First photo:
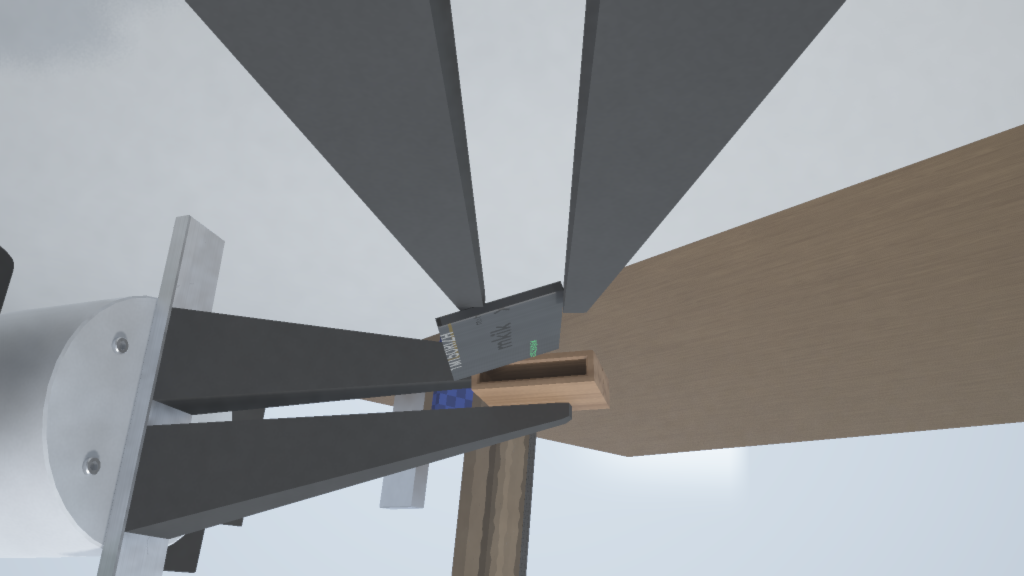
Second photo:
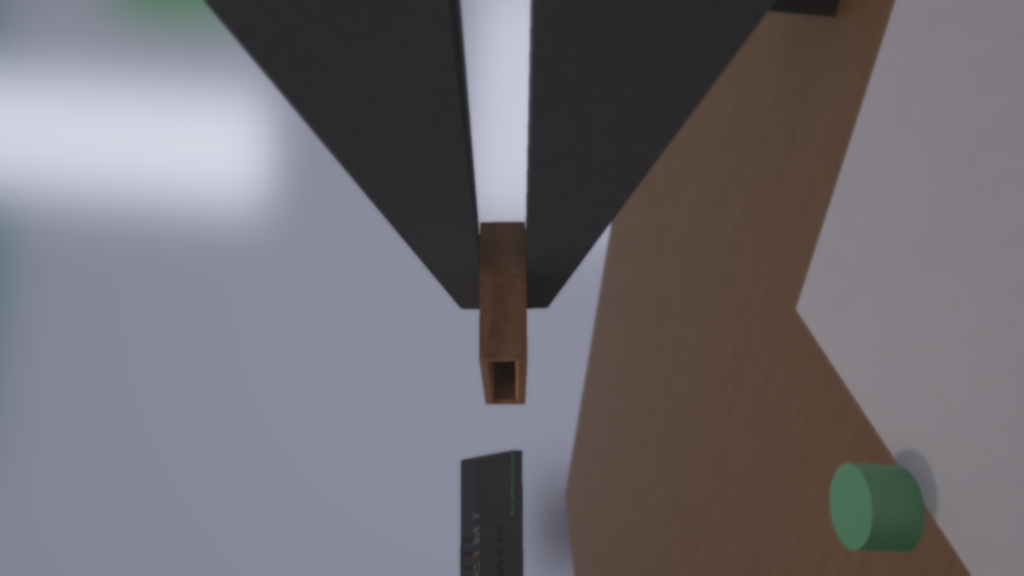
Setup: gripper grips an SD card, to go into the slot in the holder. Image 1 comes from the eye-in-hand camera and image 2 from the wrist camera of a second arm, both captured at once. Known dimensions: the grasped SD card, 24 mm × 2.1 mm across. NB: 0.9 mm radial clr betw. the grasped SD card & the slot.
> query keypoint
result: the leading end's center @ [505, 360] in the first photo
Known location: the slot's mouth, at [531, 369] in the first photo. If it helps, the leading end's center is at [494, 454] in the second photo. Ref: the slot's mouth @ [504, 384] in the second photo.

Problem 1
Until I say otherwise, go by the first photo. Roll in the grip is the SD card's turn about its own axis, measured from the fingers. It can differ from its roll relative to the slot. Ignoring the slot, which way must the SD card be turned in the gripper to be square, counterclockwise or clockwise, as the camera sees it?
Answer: It must be turned clockwise in the gripper.

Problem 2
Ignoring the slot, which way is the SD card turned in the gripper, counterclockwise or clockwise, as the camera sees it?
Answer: It's turned counterclockwise in the gripper.

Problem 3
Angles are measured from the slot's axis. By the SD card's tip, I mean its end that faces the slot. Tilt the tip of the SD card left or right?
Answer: Right

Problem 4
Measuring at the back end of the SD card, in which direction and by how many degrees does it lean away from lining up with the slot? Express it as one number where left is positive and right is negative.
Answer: -14°

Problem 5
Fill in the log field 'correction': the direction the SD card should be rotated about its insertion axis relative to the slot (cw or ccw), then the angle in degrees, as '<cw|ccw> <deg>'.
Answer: cw 18

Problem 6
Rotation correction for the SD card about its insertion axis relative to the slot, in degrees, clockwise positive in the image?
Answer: +18

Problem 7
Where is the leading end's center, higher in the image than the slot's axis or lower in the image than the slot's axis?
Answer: Lower
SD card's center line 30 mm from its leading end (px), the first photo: [500, 308]
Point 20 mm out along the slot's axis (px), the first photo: [508, 340]
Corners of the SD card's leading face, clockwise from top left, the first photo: [451, 372], [555, 340], [558, 349], [454, 381]
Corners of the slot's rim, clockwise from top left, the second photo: [491, 362], [515, 362], [515, 402], [495, 402]
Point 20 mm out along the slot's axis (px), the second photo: [505, 503]
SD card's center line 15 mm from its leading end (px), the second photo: [494, 549]
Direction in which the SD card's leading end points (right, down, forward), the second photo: [-0.01, -0.99, 0.15]
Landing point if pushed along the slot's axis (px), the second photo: [494, 379]
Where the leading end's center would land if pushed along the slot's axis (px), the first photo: [519, 377]
